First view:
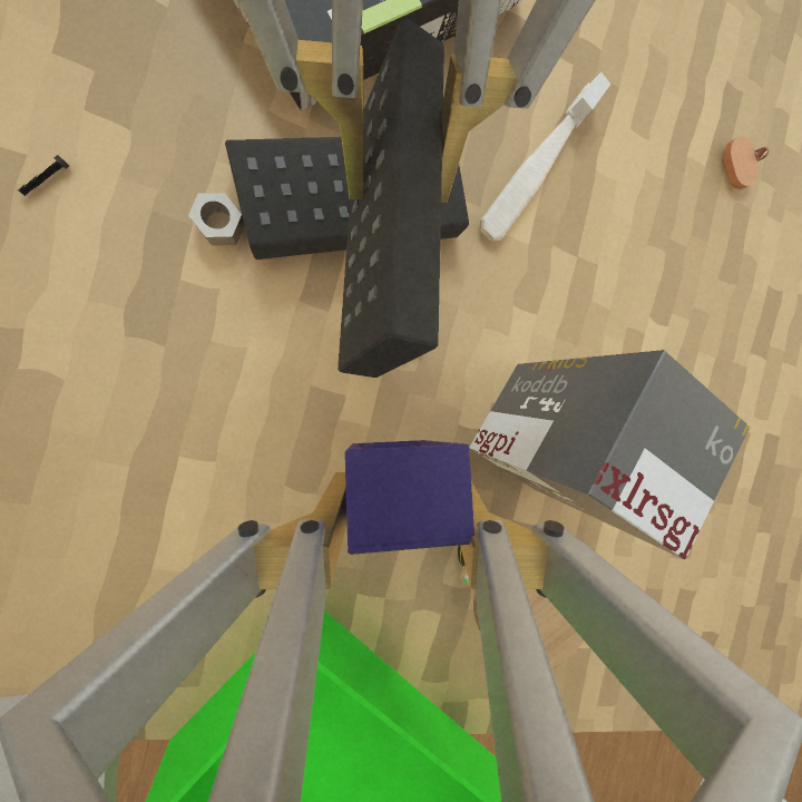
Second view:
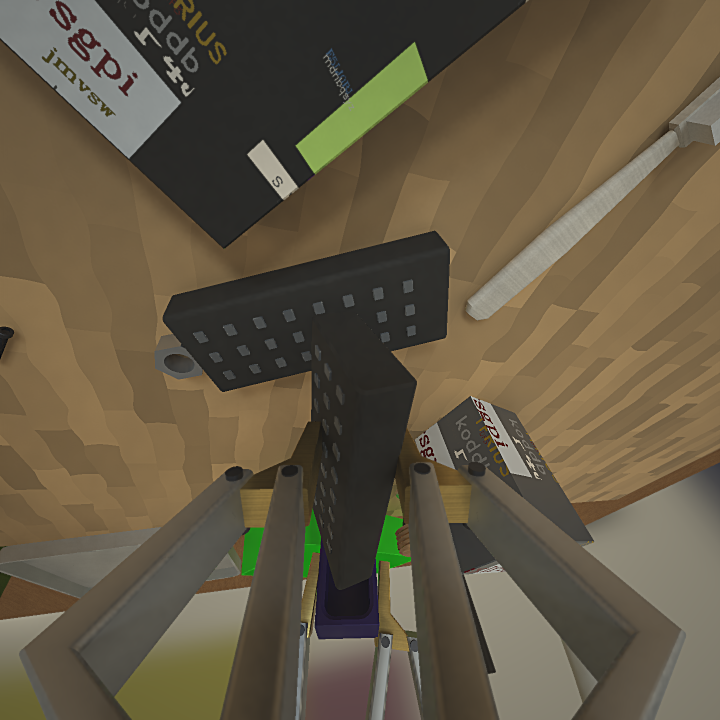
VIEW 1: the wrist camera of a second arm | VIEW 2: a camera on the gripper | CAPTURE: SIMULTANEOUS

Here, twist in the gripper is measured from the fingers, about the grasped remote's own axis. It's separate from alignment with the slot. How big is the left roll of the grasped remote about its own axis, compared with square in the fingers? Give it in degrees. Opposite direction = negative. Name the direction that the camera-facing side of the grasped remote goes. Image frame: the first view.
-21.0

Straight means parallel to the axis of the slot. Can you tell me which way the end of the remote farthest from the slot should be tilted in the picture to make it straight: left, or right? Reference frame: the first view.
Left

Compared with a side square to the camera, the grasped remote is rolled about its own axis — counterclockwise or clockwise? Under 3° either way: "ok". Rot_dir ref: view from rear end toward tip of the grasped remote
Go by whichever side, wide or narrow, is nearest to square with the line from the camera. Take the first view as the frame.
counterclockwise

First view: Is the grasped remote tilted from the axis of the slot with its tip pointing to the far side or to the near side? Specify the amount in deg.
near side, 4.6°

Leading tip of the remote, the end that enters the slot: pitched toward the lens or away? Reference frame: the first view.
Toward the lens

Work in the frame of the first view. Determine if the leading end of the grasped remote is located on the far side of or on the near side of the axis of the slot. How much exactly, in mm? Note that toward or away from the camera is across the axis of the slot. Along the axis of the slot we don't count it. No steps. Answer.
near side, 1.1 mm

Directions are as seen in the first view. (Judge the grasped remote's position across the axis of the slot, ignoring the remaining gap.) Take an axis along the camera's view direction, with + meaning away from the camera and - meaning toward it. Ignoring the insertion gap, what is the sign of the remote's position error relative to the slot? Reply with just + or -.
-

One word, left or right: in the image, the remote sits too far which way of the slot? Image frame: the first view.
left

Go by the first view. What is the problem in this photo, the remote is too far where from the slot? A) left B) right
A

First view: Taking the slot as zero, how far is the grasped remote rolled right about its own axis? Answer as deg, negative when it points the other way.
20.8
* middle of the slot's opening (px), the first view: [395, 443]
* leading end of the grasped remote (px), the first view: [381, 361]
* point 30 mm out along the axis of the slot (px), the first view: [392, 356]
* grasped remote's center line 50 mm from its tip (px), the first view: [387, 230]
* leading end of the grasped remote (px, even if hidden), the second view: [338, 534]
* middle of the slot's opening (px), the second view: [347, 555]
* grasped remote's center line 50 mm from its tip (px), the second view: [344, 469]
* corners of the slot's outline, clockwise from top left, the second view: [329, 509], [366, 508], [370, 614], [323, 615]
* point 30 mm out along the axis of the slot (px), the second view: [346, 530]
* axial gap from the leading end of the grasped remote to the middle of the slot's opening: 28.0 mm
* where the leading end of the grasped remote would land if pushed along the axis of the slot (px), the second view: [340, 557]
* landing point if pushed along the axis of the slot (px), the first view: [384, 444]

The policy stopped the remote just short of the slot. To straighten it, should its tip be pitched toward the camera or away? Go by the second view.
Its tip should be pitched away from the camera.

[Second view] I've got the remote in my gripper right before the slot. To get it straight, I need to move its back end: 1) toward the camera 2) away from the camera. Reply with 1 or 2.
1
